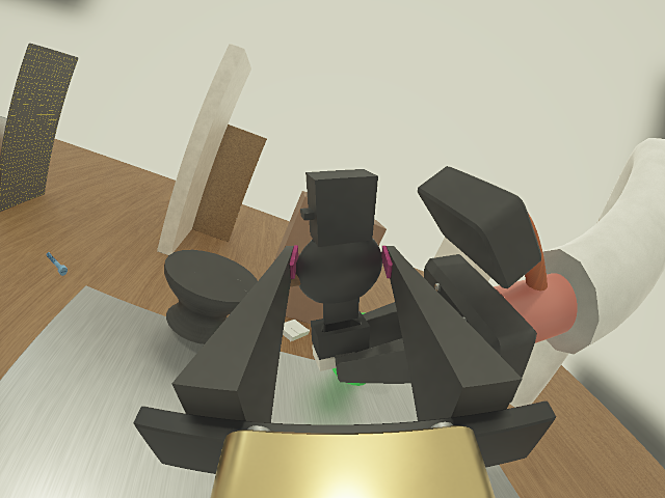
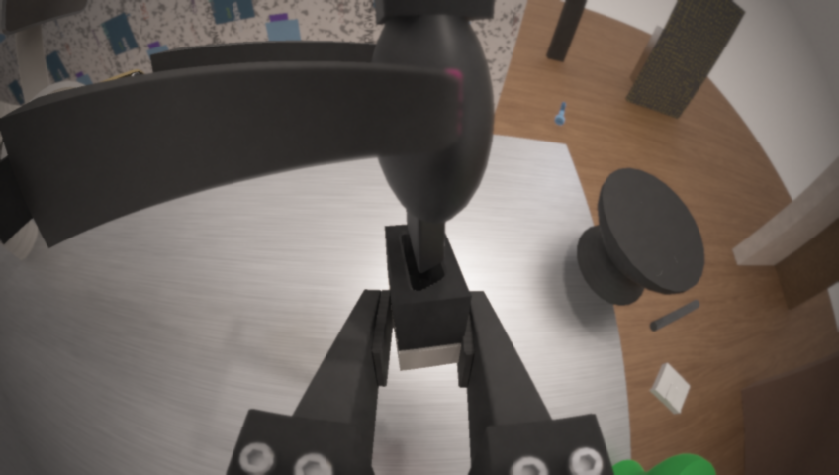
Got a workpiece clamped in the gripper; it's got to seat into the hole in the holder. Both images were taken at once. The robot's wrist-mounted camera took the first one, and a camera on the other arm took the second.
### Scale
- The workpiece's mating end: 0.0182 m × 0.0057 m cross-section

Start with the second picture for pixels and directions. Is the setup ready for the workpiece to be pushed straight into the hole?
Yes. It's lined up and straight, so push it straight in.
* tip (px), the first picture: (339, 318)
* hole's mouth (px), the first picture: (340, 323)
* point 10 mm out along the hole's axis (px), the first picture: (339, 307)
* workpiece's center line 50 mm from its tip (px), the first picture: (340, 223)
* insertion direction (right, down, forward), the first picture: [0.02, 0.91, 0.41]
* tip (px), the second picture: (425, 244)
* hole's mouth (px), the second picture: (422, 256)
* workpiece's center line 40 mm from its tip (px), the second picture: (423, 42)
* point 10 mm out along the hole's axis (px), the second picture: (423, 216)
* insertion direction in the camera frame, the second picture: [-0.01, 0.81, 0.58]
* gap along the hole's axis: 3.0 mm
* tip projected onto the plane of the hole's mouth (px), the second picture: (424, 255)
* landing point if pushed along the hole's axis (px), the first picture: (339, 323)
